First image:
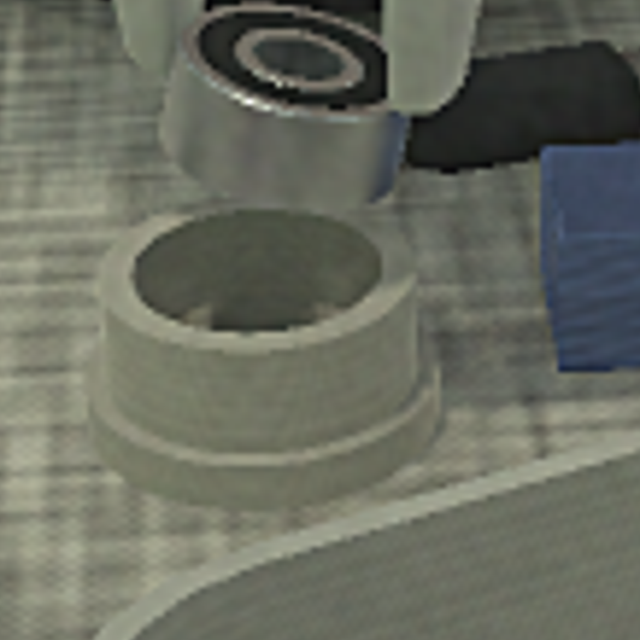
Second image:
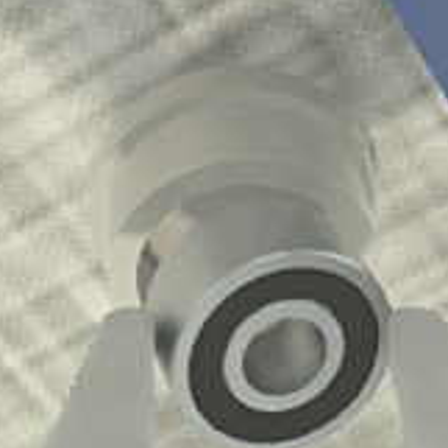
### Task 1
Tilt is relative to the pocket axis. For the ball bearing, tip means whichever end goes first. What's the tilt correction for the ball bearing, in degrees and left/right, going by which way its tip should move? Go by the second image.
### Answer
13° right
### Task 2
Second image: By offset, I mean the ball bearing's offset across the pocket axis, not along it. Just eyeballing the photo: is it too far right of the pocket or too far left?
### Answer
It's too far right.
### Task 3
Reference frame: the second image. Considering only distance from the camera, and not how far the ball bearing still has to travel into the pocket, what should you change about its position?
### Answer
Move it farther from the camera
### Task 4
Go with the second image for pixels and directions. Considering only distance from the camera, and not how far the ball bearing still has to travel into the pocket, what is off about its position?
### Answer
It is too close to the camera
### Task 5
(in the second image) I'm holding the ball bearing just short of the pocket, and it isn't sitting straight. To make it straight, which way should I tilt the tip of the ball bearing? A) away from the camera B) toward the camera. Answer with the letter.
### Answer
B
